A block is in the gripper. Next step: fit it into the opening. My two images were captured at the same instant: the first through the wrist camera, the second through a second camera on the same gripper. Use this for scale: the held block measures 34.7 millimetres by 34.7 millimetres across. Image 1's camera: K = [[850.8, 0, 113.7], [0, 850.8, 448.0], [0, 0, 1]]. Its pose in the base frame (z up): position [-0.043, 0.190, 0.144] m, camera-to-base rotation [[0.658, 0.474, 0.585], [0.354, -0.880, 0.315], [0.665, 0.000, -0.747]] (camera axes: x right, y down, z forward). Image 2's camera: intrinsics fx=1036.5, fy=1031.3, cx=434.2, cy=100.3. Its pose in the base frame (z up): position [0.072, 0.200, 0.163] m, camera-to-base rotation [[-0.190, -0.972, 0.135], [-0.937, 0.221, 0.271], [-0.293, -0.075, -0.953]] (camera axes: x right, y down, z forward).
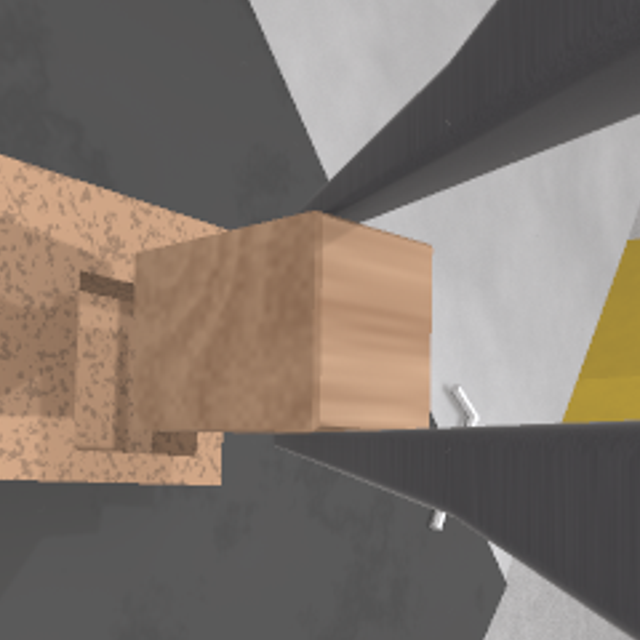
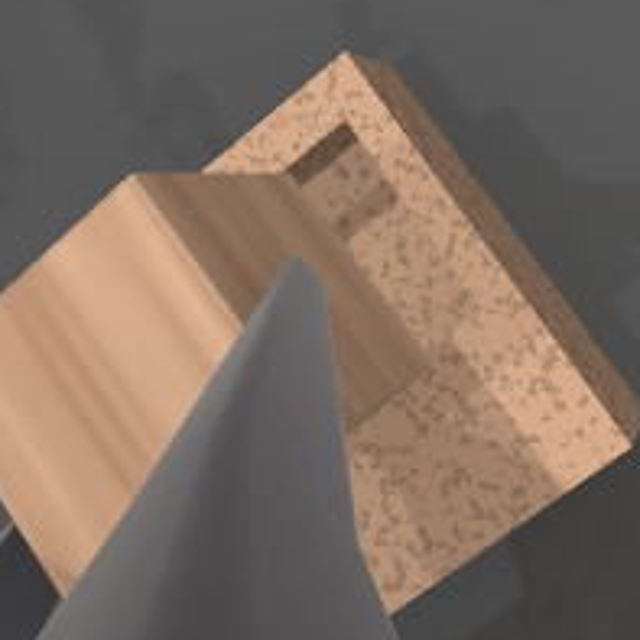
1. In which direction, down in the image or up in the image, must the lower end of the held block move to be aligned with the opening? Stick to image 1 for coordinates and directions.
down
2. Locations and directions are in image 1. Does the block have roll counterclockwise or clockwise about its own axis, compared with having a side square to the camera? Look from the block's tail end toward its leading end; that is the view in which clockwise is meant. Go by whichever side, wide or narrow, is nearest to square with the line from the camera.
clockwise
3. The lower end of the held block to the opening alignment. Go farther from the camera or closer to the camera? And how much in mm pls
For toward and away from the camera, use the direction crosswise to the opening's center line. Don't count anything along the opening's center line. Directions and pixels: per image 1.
farther, 6 mm
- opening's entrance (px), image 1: [141, 369]
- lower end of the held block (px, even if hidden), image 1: [193, 349]
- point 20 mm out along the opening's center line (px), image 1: [205, 363]
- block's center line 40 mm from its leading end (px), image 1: [359, 332]
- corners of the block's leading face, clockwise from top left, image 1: [135, 258], [246, 280], [244, 429], [133, 426]
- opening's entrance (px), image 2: [323, 282]
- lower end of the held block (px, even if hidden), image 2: [276, 339]
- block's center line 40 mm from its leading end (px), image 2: [125, 395]
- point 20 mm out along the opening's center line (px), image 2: [270, 294]
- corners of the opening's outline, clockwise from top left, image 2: [179, 255], [345, 119], [481, 310], [300, 446]
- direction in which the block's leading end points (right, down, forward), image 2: [0.26, 0.07, 0.96]
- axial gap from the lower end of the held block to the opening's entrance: 22 mm
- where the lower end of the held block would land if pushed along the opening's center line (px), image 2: [334, 320]
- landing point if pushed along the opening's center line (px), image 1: [122, 357]
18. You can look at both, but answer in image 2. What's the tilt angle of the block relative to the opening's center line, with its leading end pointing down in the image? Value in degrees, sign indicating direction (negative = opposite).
-1
